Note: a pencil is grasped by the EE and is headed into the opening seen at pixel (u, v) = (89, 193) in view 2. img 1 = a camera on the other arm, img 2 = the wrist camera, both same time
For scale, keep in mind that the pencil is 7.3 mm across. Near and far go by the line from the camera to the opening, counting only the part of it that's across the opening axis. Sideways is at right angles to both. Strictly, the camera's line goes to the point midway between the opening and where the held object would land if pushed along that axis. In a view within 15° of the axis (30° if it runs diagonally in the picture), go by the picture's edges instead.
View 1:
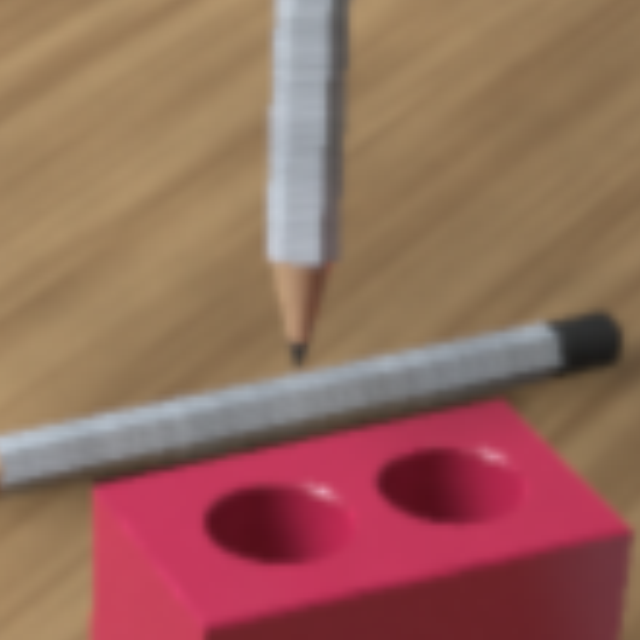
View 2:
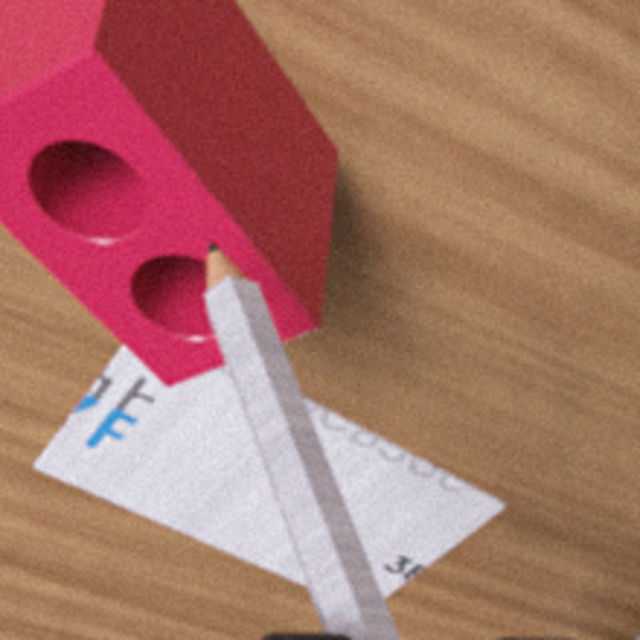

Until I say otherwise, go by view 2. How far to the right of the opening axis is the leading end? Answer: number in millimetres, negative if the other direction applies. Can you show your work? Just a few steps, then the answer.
Leading end at [211, 244], opening at [89, 193]
Gap along the axis ≈ 8.2 mm
Pushed straight in, it lands at [219, 200]
Its miss has a component of 129.4 px right
Scale that way ≈ 8.32 px/mm
Offset = 129.4 / 8.32 = 15.6 mm
=> +15.6

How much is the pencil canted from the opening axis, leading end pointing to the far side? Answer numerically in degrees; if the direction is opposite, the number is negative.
+9

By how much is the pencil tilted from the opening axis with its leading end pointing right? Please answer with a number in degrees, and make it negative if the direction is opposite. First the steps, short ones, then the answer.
Leading end at [211, 244]
50 mm back along its center line: [327, 545]
If it were straight, that would be at [154, 573]
The difference has a component of 158.0 px right
At about 9.71 px/mm, that's 158.0 / 9.71 = 16.3 mm
Its tail end leans asin(16.3 / 50) = 19° that way, so its leading end points left
=> -19

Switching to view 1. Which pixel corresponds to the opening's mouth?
[279, 522]

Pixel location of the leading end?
[298, 367]

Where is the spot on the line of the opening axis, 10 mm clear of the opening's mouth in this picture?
[283, 434]

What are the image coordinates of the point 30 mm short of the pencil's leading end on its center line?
[310, 58]

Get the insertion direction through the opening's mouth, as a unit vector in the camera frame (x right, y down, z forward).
[-0.01, 0.75, 0.66]

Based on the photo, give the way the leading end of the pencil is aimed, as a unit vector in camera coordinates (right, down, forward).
[-0.02, 0.94, 0.35]

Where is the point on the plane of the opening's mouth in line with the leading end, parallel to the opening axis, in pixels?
[294, 438]
